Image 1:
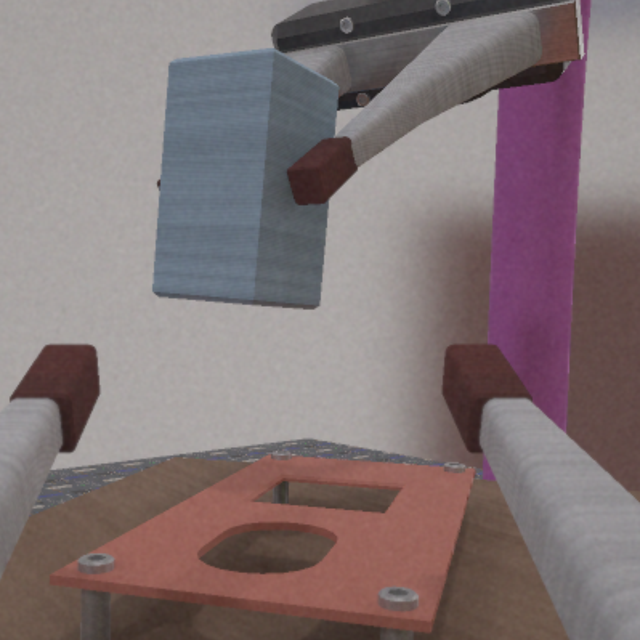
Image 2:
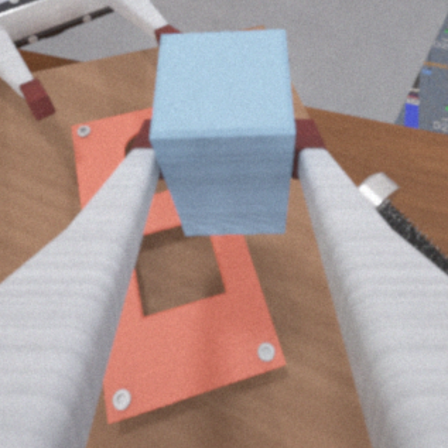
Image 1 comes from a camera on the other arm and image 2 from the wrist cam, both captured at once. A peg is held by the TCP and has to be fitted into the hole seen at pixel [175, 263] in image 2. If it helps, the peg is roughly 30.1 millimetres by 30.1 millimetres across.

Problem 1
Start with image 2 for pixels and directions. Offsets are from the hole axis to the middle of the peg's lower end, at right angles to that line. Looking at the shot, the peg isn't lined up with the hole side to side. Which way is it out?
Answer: Right
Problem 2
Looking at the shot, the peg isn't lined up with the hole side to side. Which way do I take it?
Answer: Left
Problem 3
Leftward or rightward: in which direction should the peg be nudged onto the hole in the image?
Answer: Leftward
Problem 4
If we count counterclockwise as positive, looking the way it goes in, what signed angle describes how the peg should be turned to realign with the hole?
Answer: 16°
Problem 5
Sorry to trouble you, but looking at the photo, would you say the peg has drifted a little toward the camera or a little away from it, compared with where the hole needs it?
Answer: away
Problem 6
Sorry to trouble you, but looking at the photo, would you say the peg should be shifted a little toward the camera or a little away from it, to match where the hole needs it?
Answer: toward
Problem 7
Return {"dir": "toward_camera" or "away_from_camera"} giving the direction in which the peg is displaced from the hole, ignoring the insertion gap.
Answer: {"dir": "away_from_camera"}
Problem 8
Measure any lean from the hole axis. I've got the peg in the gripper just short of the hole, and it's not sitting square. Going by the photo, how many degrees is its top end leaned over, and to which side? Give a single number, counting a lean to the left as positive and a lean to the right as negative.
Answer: 4°
